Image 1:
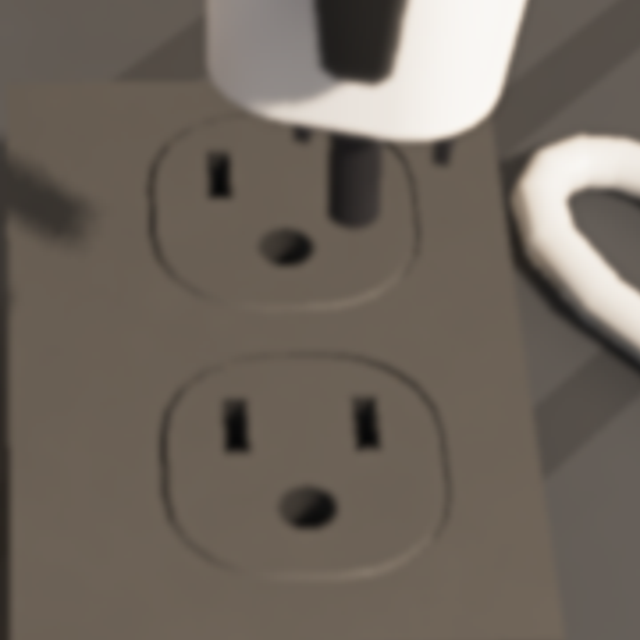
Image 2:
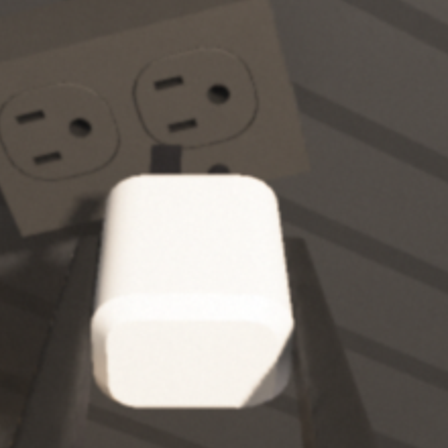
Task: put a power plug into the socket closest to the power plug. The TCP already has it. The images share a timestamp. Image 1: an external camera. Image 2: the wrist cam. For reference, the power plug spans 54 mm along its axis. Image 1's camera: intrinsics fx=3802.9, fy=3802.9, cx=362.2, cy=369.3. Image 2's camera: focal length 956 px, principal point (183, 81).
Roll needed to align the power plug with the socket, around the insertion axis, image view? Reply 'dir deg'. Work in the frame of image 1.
ccw 16
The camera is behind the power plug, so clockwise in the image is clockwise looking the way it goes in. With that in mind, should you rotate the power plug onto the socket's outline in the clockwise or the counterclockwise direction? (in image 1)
Rotate it in the counterclockwise direction.
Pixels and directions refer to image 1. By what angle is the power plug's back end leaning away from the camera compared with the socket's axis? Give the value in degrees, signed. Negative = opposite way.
0
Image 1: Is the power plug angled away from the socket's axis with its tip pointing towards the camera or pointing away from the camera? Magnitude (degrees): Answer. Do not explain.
0°
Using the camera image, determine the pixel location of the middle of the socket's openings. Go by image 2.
(195, 100)
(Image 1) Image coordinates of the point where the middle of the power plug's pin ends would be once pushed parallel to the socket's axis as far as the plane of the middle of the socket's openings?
(347, 460)
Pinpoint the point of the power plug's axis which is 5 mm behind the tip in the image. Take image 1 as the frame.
(367, 129)
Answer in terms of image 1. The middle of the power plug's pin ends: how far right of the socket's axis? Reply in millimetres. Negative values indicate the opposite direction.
+4.2
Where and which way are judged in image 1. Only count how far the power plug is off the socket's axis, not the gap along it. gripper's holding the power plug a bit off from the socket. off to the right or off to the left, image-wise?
to the right
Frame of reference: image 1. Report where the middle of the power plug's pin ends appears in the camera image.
(366, 171)
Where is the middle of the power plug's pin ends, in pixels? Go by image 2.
(191, 171)
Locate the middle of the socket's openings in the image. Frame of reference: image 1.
(304, 462)
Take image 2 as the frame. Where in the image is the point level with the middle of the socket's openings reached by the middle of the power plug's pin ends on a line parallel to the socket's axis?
(190, 85)
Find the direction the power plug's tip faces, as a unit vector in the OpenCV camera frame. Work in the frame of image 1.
[-0.03, 0.71, 0.71]
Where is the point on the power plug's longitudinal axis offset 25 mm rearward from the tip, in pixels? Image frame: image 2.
(191, 247)
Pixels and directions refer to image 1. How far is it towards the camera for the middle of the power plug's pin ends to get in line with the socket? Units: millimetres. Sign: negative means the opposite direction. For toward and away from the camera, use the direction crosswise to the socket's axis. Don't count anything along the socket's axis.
+0.6
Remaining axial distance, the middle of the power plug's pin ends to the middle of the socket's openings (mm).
37.7 mm
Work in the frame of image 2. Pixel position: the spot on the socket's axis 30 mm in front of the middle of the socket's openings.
(196, 167)
